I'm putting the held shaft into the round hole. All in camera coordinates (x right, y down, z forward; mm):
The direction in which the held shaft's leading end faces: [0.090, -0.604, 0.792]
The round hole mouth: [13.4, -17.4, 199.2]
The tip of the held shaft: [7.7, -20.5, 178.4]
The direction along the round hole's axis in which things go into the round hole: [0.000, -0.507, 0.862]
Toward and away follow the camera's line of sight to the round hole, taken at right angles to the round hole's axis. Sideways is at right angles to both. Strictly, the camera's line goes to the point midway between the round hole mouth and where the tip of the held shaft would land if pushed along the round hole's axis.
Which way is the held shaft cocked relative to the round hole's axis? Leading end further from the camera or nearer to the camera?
nearer

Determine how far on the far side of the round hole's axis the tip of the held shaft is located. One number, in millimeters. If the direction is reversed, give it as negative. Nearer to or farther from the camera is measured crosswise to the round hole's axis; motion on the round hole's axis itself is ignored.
-14

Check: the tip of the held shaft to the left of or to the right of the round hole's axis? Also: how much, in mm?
4 mm left

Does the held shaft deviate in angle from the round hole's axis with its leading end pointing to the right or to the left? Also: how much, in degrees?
6.0° right
